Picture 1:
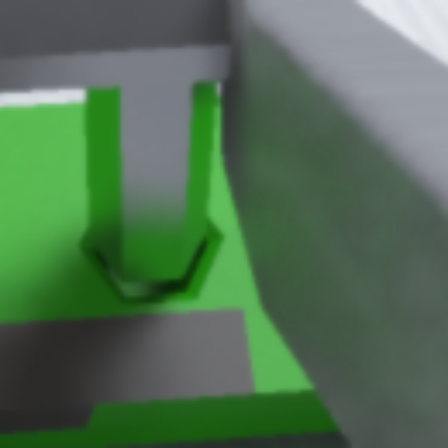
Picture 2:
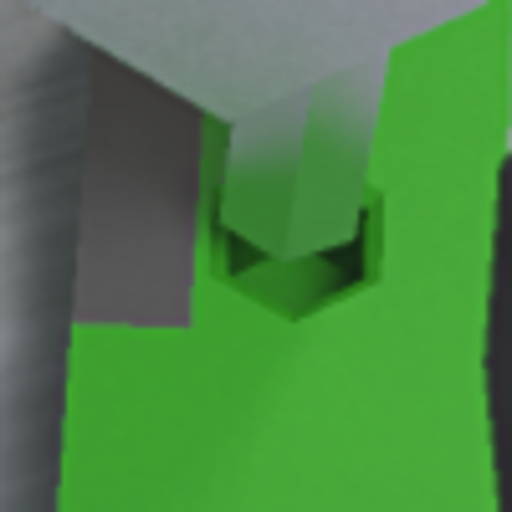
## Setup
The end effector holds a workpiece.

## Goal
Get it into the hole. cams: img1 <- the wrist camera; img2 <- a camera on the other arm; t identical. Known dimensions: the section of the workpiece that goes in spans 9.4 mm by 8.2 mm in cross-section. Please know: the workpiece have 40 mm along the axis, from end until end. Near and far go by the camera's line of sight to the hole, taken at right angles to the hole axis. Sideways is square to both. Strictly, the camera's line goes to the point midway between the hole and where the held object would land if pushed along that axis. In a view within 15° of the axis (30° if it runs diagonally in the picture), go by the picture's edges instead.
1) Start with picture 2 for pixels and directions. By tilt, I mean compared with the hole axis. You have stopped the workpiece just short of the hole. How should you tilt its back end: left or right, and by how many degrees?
Left, 5°
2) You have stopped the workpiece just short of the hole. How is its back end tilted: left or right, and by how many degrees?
Right, 5°
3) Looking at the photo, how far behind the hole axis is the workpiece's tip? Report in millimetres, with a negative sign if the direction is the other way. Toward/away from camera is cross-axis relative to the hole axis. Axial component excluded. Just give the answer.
0.8
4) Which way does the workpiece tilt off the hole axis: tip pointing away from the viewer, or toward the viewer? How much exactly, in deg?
Toward, 7°
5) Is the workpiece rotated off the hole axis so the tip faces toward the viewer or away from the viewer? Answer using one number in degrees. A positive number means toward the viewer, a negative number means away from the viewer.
7
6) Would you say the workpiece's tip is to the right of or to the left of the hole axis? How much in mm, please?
Left, 0.5 mm
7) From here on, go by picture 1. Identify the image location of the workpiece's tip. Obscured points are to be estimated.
[147, 236]
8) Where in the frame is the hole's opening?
[151, 241]
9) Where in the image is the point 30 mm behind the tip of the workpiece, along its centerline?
[151, 51]
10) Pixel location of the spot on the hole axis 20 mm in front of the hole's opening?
[189, 143]
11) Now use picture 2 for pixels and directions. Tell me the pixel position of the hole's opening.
[297, 233]
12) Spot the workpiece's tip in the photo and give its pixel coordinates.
[289, 202]
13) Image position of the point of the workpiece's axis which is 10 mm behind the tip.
[304, 108]
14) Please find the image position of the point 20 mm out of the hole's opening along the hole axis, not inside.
[299, 75]
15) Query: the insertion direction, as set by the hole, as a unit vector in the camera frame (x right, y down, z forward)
[0.04, 0.45, 0.89]
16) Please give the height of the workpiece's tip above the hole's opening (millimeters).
2.6 mm
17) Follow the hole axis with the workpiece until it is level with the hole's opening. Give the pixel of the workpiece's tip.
[288, 222]
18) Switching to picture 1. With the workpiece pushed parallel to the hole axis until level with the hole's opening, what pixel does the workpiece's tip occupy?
[143, 248]
